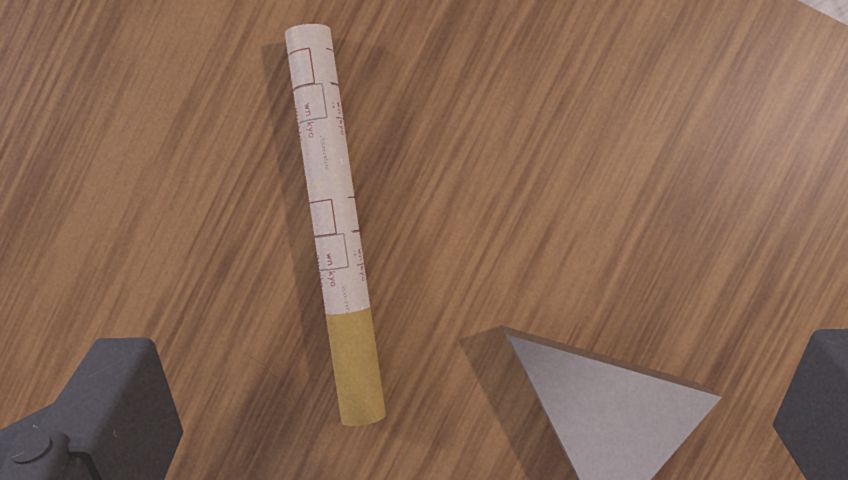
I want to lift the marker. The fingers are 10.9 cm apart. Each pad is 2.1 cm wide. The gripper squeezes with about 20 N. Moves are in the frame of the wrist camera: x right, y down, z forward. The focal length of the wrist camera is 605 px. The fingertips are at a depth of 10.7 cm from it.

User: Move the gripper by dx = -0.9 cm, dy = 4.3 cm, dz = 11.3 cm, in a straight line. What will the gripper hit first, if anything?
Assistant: The triangular solid steel block

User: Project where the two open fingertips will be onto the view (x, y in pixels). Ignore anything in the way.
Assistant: (277, 429) and (577, 425)

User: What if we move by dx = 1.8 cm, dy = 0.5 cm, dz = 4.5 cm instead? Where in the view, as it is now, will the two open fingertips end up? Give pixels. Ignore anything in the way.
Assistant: (318, 362) and (751, 357)
